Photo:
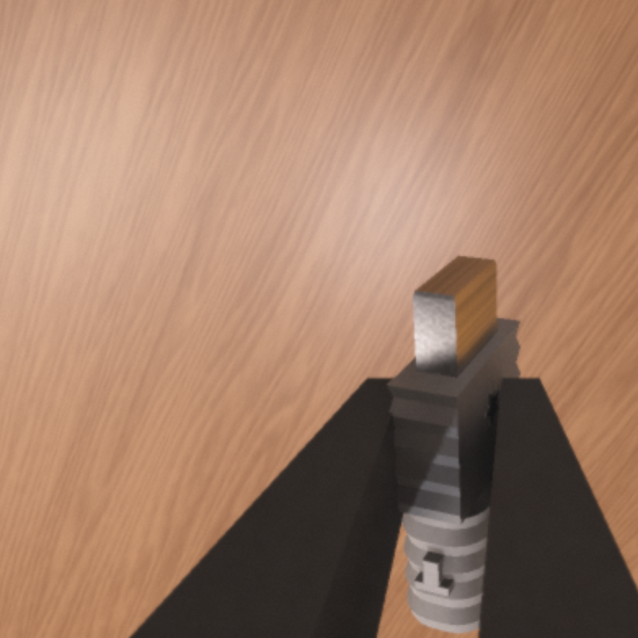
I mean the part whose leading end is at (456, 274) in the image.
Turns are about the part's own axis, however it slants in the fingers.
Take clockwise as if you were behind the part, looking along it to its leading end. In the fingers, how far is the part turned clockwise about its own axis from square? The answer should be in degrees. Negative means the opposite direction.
-18.2
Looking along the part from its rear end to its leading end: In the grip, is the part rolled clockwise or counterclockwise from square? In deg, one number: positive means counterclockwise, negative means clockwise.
18.2
